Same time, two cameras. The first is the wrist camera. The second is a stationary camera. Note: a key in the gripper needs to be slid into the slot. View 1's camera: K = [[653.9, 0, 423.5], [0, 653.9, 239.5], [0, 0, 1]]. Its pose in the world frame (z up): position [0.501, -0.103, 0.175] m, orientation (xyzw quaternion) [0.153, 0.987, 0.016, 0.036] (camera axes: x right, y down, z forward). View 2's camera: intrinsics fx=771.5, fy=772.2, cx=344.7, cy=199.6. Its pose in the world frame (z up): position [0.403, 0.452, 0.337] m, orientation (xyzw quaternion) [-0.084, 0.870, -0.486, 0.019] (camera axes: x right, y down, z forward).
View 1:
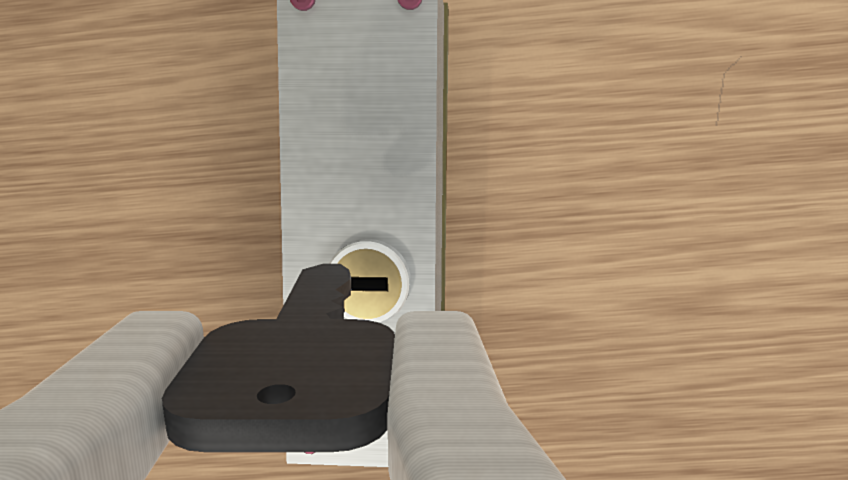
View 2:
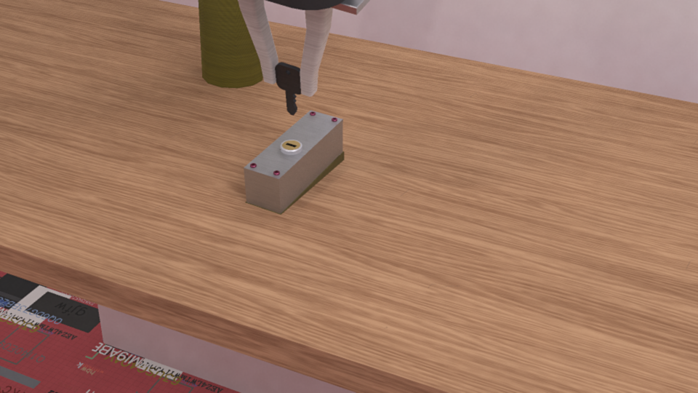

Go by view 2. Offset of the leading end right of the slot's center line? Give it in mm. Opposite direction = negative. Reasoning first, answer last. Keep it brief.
Leading end at x=292, y=114, slot at x=291, y=145
Gap along the axis ≈ 24.9 mm
Pushed straight in, it lands at x=293, y=140
Its miss has a component of 2.7 px right
Scale that way ≈ 1.22 px/mm
Offset = 2.7 / 1.22 = 2.2 mm
Answer: 2.2
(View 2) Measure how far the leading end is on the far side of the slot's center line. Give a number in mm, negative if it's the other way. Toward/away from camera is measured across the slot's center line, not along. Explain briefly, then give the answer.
View 2: leading end at x=292, y=114, slot at x=291, y=145
View 1: leading end at x=332, y=270, slot at x=366, y=284
Let g be the gap along the axis, d the offset away from view 2's camera, and s the offset to the right in view 2
s ≈ 2.2 mm
In view 2 it looks 24.8 mm out along the axis: 0.85 g + 0.53 d = 24.8
In view 1 it looks -5.8 mm across the axis (right is positive): -0.94 d + 0.33 s = -5.8
Solving: g = 24.8 mm, d = 6.9 mm
Answer: 6.9
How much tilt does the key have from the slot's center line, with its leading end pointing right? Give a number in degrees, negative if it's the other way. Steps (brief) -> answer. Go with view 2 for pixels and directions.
Leading end at x=292, y=114
30 mm back along its center line: x=290, y=84
If it were straight, that would be at x=291, y=80
The difference has a component of 1.3 px left
At about 1.28 px/mm, that's 1.3 / 1.28 = 1.0 mm
Its tail end leans asin(1.0 / 30) = 2° that way, so its leading end points right
Answer: 2
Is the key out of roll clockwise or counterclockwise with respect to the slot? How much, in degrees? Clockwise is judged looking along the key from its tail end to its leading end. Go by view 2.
0 degrees
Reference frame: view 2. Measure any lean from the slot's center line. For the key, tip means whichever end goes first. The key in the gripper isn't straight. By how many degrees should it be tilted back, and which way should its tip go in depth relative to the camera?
10°, tip toward the camera
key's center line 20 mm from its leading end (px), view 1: x=313, y=319
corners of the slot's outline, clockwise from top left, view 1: x=344, y=276, x=388, y=277, x=388, y=291, x=344, y=290
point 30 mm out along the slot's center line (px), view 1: x=337, y=319
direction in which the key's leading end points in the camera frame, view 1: [0.00, -0.29, 0.96]
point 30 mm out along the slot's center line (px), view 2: x=290, y=113
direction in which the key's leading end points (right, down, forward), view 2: [0.01, 0.69, 0.73]
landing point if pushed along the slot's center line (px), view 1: x=357, y=250
